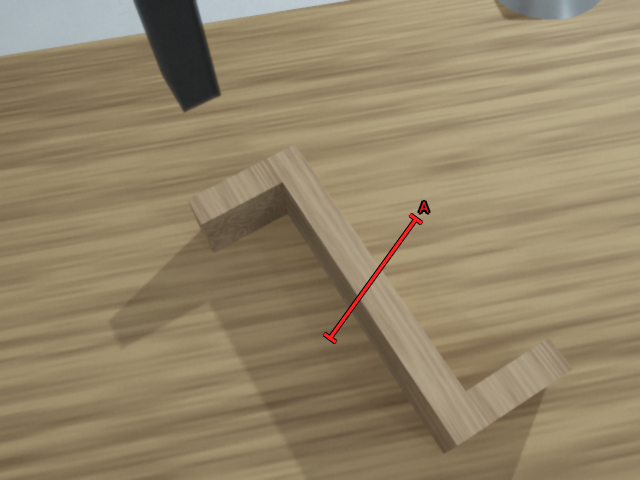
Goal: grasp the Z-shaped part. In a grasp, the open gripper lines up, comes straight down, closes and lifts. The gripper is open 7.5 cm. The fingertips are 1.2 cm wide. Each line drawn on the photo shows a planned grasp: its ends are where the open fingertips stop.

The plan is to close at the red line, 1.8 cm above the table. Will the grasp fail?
No.
